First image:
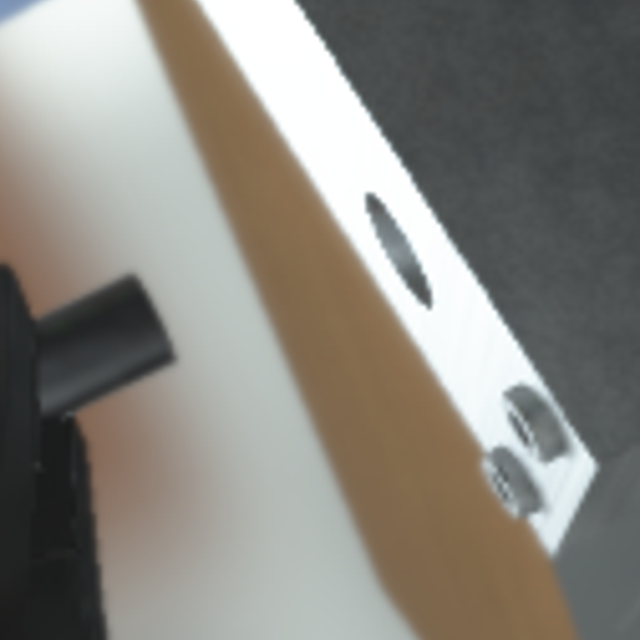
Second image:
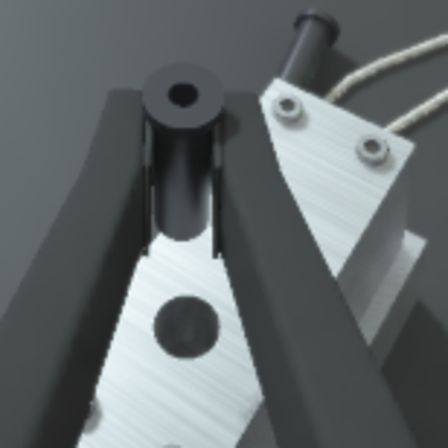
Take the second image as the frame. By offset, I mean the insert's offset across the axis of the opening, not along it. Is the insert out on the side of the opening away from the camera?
Yes
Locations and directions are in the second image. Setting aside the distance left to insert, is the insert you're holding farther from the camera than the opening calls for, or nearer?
Farther
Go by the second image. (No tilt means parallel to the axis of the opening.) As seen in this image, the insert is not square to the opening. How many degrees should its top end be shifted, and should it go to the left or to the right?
3 degrees, to the left
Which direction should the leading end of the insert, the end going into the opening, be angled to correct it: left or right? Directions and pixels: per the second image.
right
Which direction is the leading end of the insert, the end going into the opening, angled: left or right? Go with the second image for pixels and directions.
left
